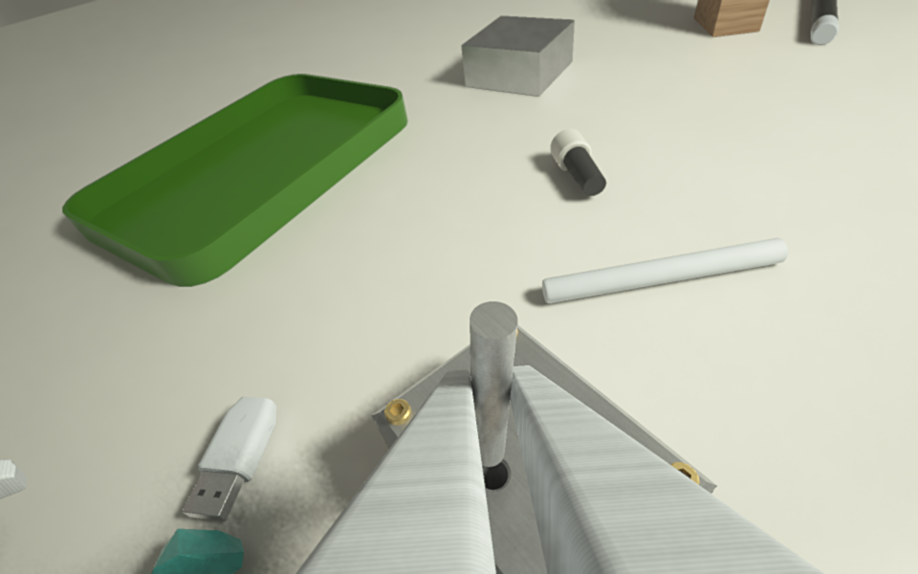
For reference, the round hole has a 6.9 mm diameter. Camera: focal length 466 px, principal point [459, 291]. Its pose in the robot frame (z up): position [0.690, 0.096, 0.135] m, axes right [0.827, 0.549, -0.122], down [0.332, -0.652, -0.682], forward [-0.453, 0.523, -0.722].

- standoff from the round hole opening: 11.7 mm
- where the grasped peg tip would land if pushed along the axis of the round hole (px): [492, 473]
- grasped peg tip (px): [488, 450]
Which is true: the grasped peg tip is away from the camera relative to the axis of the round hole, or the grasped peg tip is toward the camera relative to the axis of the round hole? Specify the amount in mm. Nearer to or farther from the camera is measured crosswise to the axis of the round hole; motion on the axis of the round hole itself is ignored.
0.0 mm
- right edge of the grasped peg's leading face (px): [504, 448]
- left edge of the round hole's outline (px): [477, 475]
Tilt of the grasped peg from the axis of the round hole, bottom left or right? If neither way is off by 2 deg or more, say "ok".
left
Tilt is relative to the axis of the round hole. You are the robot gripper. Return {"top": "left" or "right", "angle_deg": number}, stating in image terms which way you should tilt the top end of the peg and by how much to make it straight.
{"top": "left", "angle_deg": 5}
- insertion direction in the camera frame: [0.12, 0.68, 0.72]
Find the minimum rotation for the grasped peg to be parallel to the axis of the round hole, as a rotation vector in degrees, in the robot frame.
[2, -5, 0]
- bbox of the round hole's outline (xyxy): [477, 458, 508, 488]
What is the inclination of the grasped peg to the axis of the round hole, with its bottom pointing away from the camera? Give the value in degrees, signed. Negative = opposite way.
2
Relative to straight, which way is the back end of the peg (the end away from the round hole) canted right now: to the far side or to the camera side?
Camera side
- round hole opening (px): [492, 473]
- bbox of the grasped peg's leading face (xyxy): [472, 435, 504, 466]
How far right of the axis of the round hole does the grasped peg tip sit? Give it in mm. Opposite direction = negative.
-0.1
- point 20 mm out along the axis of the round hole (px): [485, 432]
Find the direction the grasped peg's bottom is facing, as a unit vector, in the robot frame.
[-0.09, -0.03, -1.00]
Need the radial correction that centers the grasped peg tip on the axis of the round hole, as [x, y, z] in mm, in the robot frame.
[0.1, 0.0, 0.0]
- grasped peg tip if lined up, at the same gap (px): [488, 450]
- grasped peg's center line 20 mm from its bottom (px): [490, 403]
